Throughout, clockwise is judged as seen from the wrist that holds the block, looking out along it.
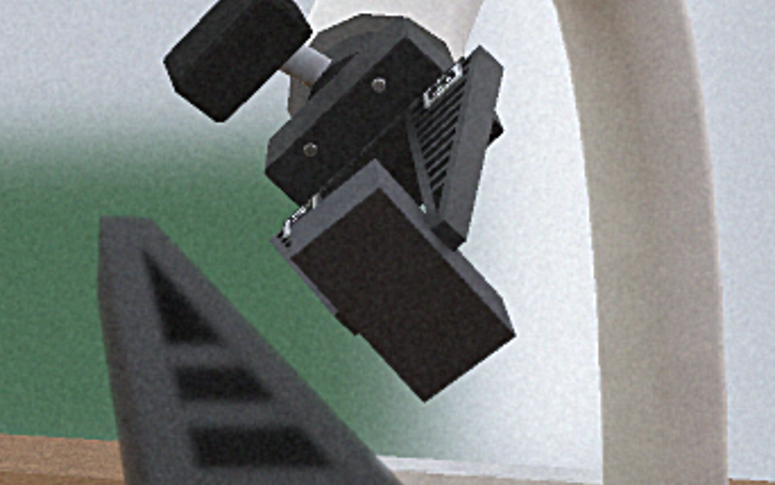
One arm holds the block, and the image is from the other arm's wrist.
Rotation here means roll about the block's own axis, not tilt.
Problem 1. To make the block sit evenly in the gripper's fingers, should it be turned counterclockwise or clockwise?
clockwise
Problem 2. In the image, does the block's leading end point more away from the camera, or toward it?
toward
